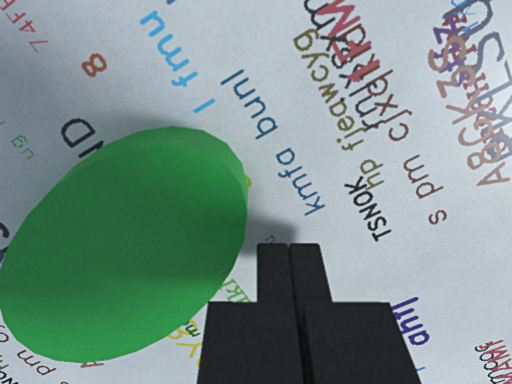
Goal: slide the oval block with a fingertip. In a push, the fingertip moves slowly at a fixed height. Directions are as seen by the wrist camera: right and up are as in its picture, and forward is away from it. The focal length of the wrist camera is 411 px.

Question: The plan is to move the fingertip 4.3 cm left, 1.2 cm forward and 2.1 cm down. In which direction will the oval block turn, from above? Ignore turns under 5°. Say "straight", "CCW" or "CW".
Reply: CW

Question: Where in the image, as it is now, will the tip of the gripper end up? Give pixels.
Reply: [154, 314]
